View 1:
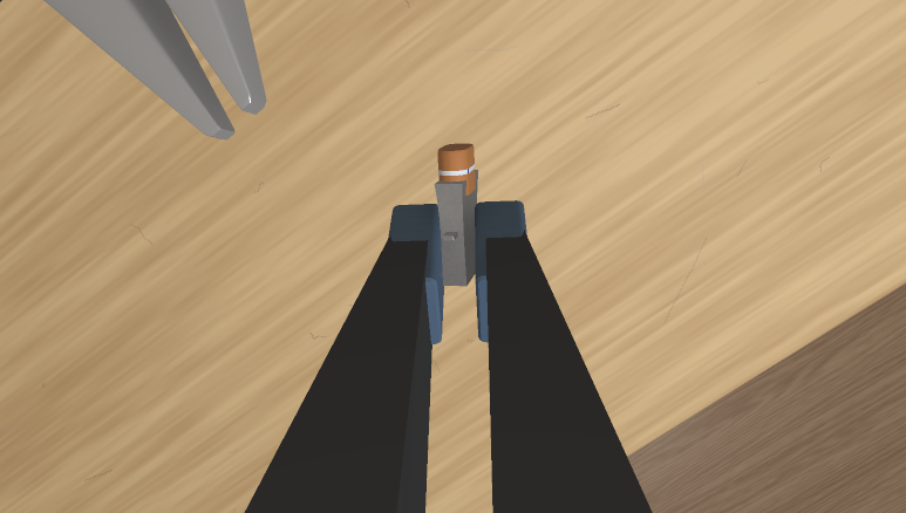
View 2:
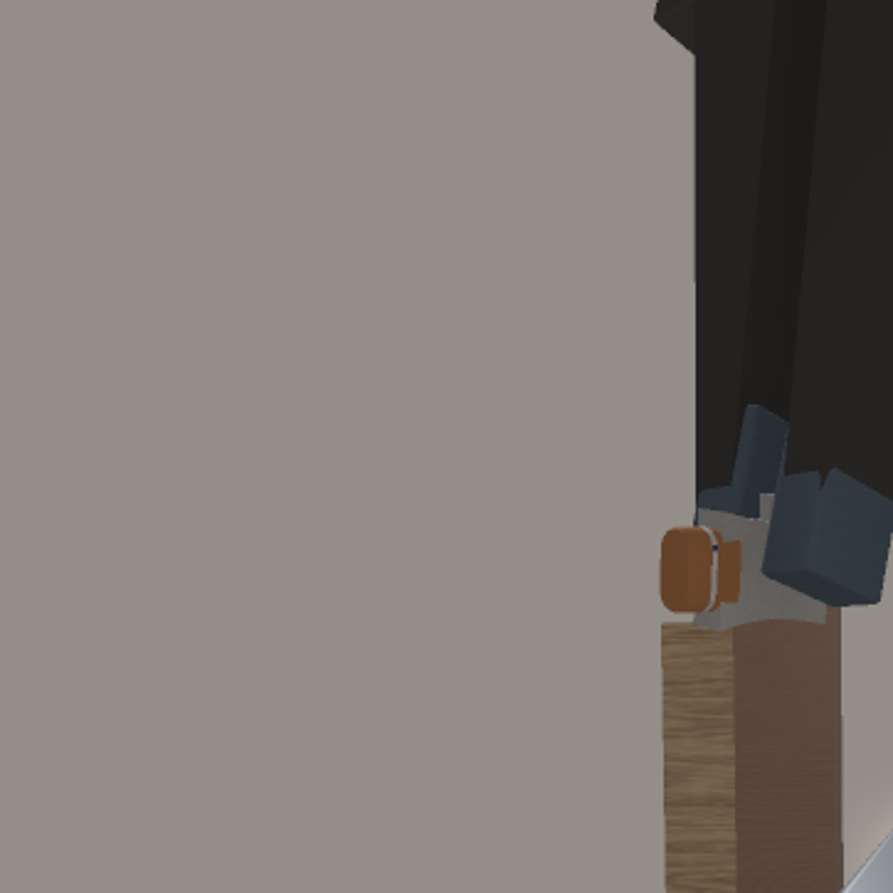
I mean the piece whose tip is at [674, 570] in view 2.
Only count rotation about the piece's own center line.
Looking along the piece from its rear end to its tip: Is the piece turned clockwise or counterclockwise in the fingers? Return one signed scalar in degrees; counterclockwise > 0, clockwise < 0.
11

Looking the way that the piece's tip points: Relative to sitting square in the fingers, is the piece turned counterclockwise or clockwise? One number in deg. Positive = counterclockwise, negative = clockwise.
11

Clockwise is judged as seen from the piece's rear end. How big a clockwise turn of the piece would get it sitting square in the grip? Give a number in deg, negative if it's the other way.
11

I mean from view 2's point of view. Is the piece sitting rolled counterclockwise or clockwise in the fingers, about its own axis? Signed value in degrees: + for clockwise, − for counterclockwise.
11
